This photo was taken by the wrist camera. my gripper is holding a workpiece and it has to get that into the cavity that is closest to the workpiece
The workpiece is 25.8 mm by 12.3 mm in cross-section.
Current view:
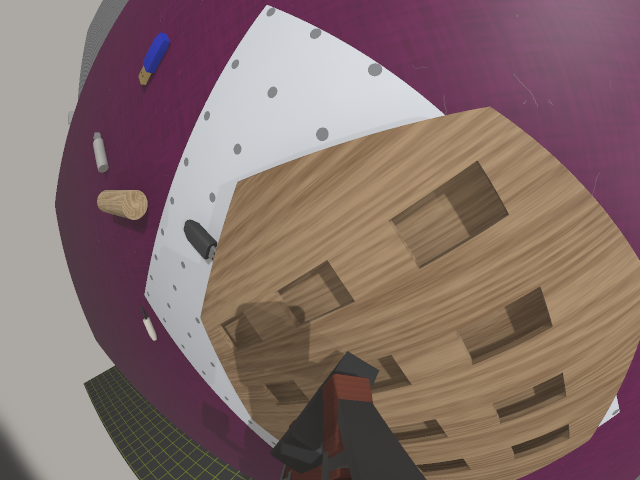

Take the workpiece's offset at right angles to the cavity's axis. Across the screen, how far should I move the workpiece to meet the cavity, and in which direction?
7.1 mm to the right

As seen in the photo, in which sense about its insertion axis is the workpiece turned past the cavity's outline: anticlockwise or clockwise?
anticlockwise

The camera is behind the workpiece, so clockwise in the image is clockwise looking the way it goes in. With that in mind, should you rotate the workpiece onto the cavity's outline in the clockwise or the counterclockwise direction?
Rotate it in the clockwise direction.

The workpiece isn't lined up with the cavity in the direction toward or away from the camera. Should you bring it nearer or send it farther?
Farther

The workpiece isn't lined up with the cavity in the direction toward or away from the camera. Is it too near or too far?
Too near
